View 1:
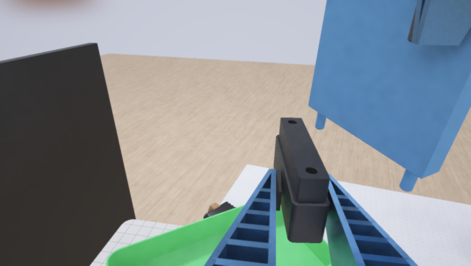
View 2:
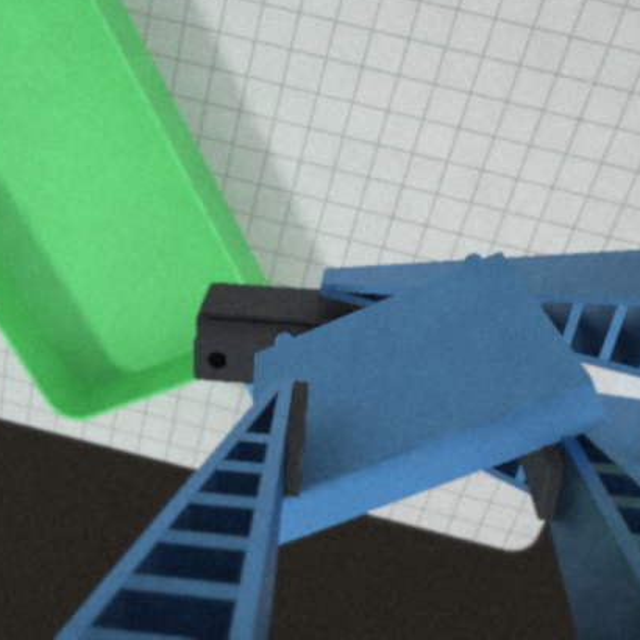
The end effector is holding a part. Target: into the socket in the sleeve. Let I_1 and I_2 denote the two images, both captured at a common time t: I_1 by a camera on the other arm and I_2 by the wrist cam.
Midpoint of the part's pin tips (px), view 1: [356, 154]
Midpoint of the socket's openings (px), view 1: [300, 142]
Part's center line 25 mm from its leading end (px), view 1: [373, 94]
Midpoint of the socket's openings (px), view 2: [311, 368]
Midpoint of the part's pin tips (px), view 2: [376, 301]
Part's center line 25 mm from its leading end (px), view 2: [391, 355]
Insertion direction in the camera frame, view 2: [0.13, -0.38, 0.92]
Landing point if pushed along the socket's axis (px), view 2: [376, 297]
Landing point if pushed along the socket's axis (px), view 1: [355, 159]
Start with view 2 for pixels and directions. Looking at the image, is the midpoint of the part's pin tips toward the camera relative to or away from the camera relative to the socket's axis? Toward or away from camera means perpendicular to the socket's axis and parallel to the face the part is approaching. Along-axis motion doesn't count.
Toward
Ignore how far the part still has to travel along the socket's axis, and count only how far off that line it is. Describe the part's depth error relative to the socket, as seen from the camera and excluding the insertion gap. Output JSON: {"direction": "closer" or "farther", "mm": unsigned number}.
{"direction": "closer", "mm": 18.3}
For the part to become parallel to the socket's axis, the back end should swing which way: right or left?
Left
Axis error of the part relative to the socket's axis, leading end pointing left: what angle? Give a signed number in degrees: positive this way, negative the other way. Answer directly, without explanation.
+5.1
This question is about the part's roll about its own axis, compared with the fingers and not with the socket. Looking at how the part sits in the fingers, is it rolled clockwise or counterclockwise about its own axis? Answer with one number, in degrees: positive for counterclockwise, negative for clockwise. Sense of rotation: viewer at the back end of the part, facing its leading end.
+27.2
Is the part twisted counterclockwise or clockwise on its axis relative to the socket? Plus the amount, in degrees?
27.2° counterclockwise
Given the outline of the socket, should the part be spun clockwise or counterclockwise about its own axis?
Clockwise
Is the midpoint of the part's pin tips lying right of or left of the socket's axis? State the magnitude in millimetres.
13.8 mm right
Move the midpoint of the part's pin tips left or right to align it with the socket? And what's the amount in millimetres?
13.8 mm left
